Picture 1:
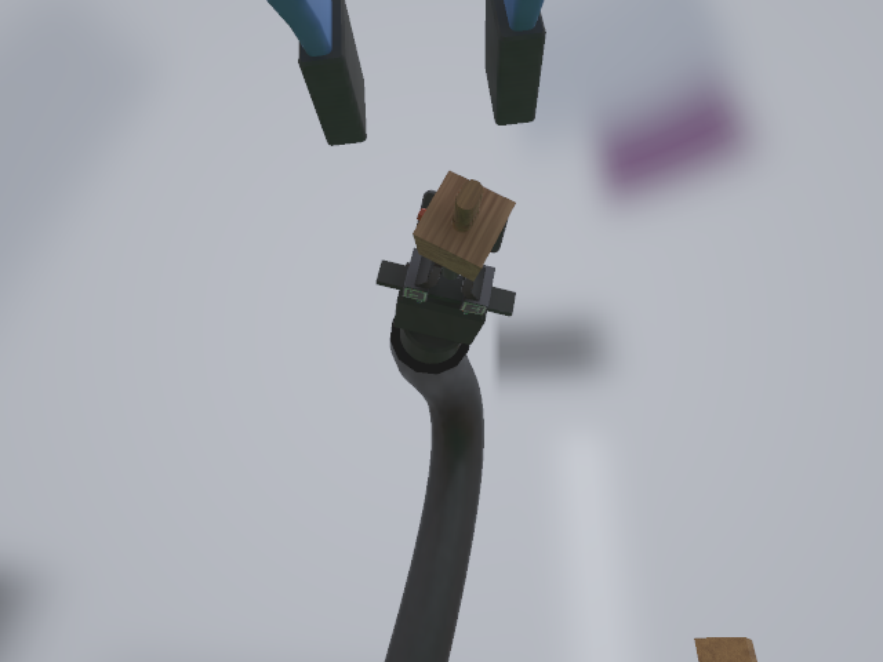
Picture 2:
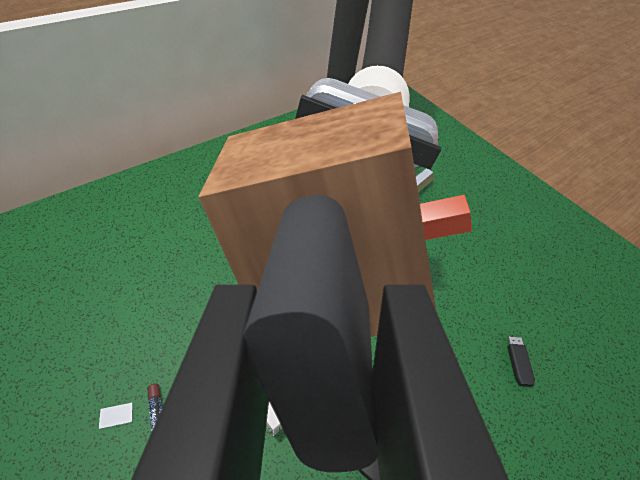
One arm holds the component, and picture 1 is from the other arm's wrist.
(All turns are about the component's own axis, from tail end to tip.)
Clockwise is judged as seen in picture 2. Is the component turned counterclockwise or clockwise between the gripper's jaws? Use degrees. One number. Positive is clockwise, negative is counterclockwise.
-15.0
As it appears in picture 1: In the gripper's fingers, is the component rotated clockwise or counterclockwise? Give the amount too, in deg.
clockwise, 15.0 degrees
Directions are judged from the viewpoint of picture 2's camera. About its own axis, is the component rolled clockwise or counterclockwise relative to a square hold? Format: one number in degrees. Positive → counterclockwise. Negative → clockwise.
15.0
